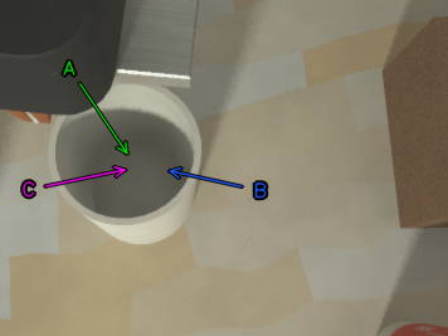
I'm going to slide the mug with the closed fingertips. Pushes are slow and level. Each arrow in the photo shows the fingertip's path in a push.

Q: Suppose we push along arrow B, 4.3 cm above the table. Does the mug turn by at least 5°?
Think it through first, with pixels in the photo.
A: The push goes from (242, 186) to (170, 170).
In the photo, it goes mostly left.
The center of mass is at (137, 167).
The push's line passes through the center of mass.
Pushing left, through the center of mass, slides it with almost no turn.
Answer: No.
